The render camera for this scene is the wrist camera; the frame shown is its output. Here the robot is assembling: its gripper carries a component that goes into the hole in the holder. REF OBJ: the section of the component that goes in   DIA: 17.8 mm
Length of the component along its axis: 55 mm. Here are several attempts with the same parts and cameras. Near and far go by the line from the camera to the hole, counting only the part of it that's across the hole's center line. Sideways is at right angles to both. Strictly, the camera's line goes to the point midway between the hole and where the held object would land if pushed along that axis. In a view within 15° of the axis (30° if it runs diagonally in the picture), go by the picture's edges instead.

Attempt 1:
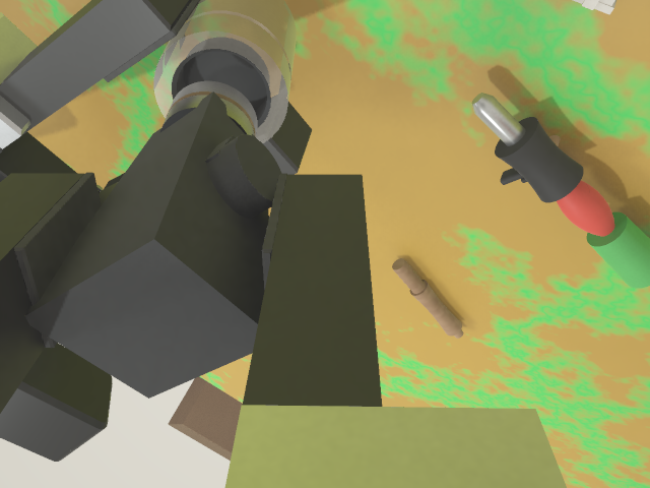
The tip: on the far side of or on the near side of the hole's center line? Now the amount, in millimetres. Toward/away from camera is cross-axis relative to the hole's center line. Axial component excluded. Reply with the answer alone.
0.0 mm
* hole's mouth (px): (221, 96)

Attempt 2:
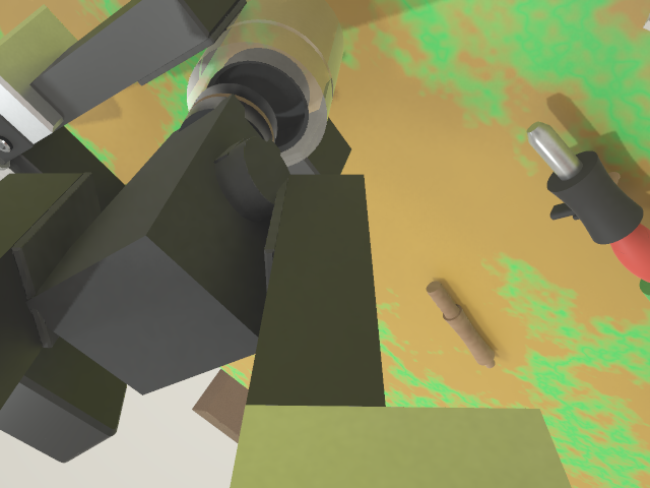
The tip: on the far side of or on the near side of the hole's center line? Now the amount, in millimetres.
far side, 3.9 mm
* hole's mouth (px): (256, 110)

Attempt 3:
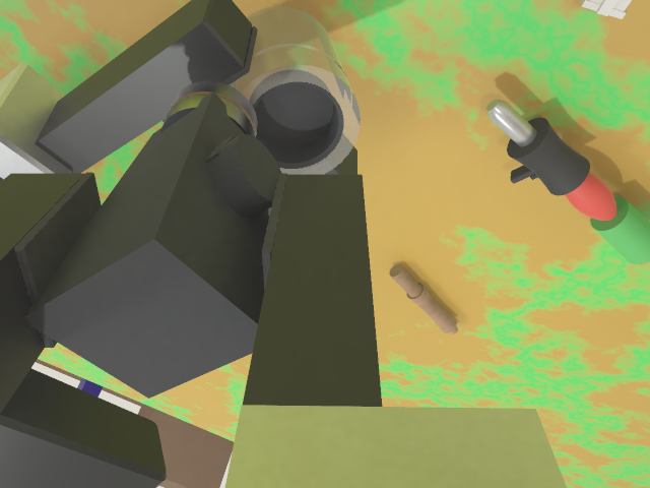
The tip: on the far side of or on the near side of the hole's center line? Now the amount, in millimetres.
near side, 6.1 mm
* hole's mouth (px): (295, 127)

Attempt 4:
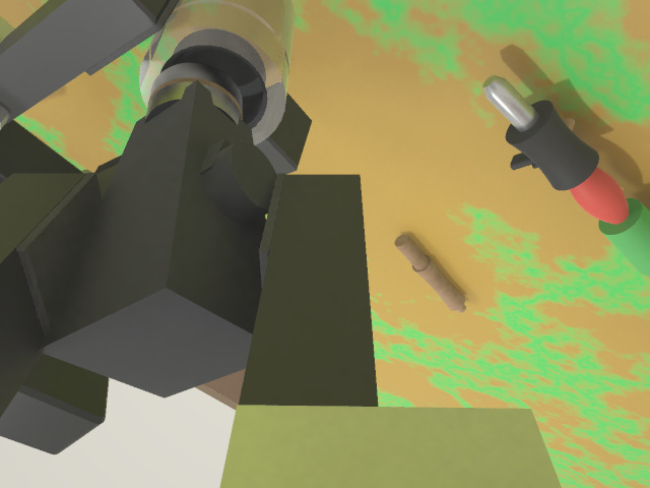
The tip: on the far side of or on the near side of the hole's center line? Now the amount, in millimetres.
far side, 1.1 mm
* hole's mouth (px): (213, 94)

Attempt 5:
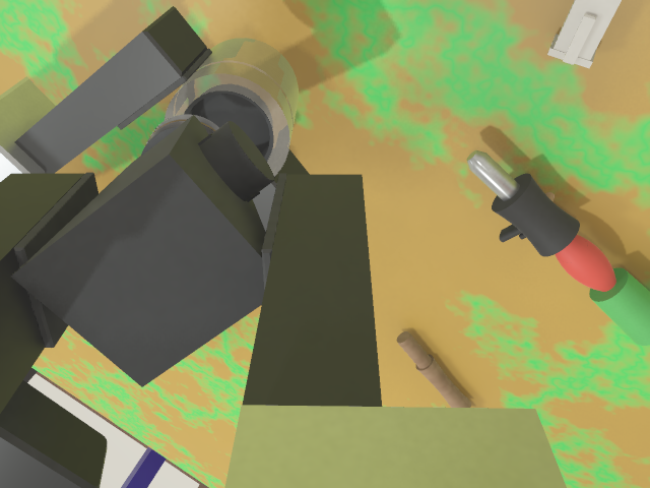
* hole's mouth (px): (227, 136)

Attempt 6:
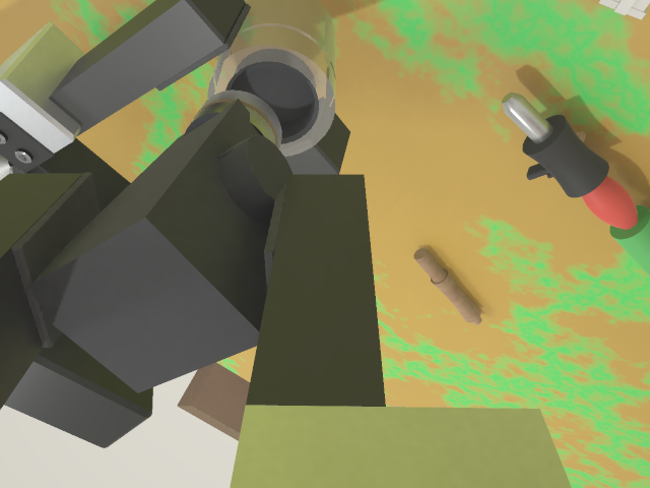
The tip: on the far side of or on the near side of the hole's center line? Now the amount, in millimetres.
near side, 1.4 mm
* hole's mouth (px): (271, 105)
